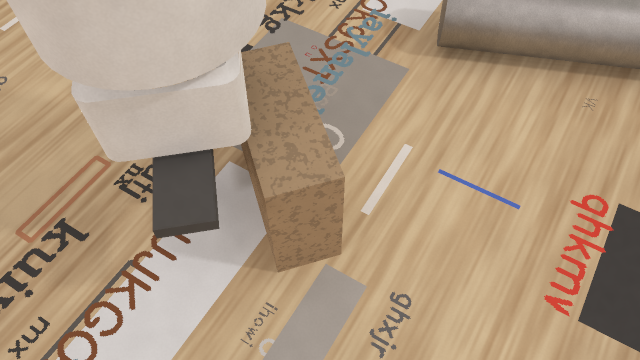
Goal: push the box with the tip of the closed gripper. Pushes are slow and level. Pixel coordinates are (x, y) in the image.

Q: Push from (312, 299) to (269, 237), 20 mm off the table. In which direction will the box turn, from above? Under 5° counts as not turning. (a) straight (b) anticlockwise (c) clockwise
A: c
